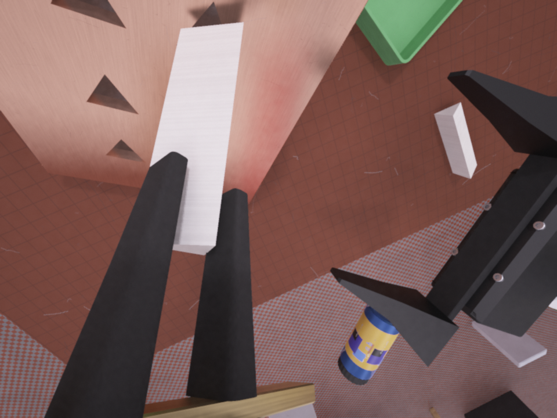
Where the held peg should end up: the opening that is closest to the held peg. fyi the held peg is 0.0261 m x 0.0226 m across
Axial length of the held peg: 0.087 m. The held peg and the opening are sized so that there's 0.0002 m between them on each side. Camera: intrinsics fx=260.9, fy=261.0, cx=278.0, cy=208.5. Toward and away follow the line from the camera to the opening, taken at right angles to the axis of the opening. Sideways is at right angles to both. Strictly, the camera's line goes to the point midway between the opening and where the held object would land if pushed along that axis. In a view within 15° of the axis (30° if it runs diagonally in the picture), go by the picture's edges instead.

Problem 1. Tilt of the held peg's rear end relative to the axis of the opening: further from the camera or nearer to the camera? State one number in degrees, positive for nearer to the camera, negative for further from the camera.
-9

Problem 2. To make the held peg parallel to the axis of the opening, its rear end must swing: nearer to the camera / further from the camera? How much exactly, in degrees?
Nearer, 9°

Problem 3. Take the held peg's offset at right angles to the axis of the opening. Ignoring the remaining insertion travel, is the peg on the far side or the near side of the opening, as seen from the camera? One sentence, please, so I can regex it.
It is on the near side.

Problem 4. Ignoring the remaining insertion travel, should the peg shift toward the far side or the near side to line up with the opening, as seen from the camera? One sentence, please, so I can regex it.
It should shift toward the far side.

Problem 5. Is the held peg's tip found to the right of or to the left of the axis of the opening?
Right

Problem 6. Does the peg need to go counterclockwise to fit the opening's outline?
Yes

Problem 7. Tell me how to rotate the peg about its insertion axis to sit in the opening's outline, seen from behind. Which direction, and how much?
Counterclockwise, 32 degrees

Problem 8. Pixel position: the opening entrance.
(208, 39)

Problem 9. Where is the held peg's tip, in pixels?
(218, 42)

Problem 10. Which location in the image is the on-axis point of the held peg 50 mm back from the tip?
(201, 146)

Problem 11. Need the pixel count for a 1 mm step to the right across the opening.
2.5

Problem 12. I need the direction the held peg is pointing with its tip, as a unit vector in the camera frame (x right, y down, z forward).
[0.05, -0.95, 0.30]

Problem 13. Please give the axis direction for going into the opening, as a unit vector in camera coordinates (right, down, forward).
[0.00, -0.90, 0.44]

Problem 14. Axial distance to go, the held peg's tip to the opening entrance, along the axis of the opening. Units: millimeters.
7 mm

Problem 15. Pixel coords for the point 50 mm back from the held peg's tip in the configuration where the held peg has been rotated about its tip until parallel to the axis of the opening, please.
(203, 134)

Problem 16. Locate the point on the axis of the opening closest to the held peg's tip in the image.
(207, 48)

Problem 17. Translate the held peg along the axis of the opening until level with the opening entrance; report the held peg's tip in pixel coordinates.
(219, 33)

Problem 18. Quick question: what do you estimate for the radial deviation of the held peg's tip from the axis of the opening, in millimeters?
6 mm
